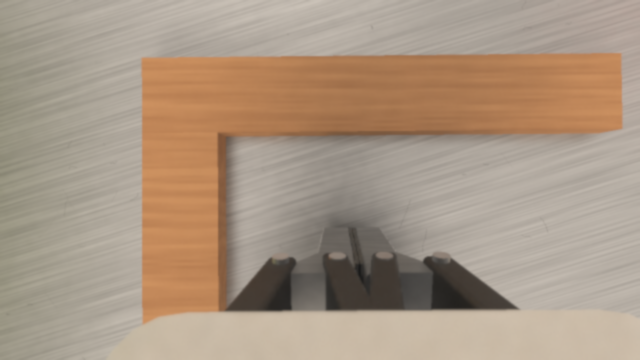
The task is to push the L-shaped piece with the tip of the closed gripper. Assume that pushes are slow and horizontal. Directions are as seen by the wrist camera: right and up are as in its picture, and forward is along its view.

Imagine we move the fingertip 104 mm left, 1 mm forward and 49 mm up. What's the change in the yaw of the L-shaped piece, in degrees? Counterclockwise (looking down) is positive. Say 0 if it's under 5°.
-26
